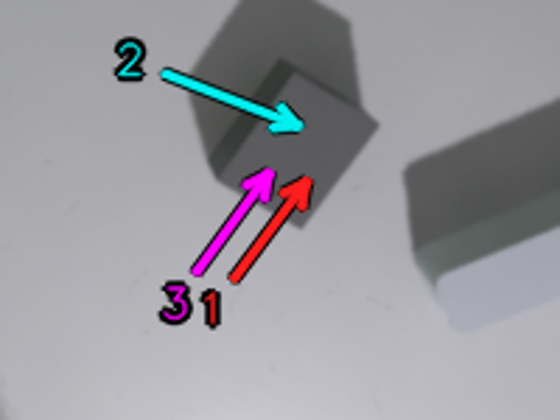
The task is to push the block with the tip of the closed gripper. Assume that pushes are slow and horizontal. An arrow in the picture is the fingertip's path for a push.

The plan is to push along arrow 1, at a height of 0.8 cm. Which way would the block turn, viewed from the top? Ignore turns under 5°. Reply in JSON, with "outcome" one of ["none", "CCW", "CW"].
{"outcome": "CCW"}
